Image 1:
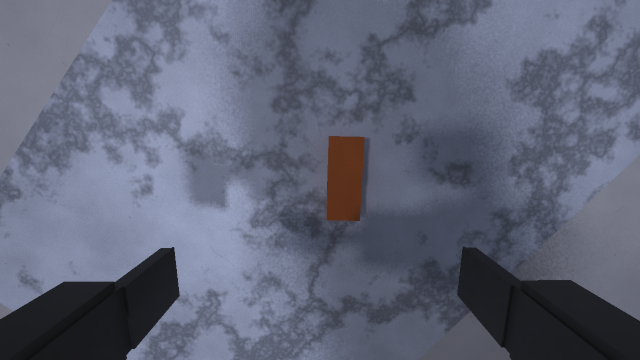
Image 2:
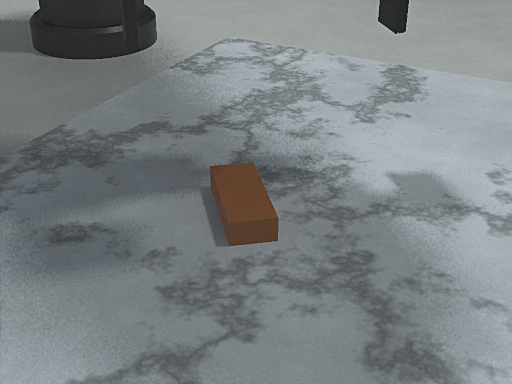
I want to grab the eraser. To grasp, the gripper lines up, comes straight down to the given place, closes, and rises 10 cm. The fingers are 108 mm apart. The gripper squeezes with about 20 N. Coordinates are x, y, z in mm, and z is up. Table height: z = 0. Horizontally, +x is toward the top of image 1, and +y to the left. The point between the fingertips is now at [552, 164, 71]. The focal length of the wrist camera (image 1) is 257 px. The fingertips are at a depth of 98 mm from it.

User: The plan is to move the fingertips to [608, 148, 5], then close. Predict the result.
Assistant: It's held firmly, and lifts cleanly.
